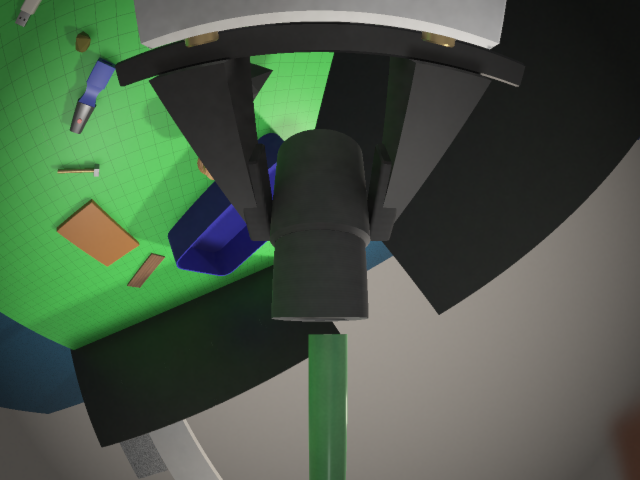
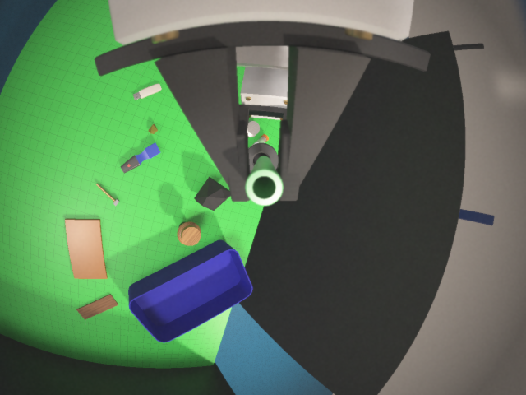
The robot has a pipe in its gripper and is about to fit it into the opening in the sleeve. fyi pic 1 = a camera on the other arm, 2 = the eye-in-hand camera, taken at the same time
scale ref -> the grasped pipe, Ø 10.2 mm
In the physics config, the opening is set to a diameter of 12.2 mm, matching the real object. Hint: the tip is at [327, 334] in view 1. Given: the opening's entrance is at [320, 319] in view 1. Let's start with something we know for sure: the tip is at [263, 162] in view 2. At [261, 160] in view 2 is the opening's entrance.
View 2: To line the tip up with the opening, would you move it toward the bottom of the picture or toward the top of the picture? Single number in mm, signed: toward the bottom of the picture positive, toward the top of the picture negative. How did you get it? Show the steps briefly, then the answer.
Tip at [263, 162], opening at [261, 160]
Gap along the axis ≈ 3.9 mm
Pushed straight in, it lands at [263, 162]
Its miss has a component of 1.6 px toward the bottom of the picture
Scale that way ≈ 1.34 px/mm
Offset = 1.6 / 1.34 = 1.2 mm
Answer: -1.2

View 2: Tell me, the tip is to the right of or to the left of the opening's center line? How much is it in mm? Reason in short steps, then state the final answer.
Tip at [263, 162], opening at [261, 160]
Gap along the axis ≈ 3.9 mm
Pushed straight in, it lands at [263, 162]
Its miss has a component of 2.7 px right
Scale that way ≈ 1.35 px/mm
Offset = 2.7 / 1.35 = 2.0 mm
Answer: Right, 2.0 mm

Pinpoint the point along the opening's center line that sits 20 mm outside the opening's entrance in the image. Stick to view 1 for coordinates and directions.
[320, 393]

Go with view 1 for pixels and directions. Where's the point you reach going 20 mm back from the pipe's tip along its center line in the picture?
[327, 406]

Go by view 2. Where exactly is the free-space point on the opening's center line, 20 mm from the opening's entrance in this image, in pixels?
[260, 162]

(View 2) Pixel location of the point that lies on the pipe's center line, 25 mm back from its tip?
[263, 165]

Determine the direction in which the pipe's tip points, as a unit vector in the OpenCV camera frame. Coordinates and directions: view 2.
[0.00, -0.23, 0.97]

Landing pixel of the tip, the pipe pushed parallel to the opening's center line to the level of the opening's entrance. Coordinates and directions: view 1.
[327, 319]
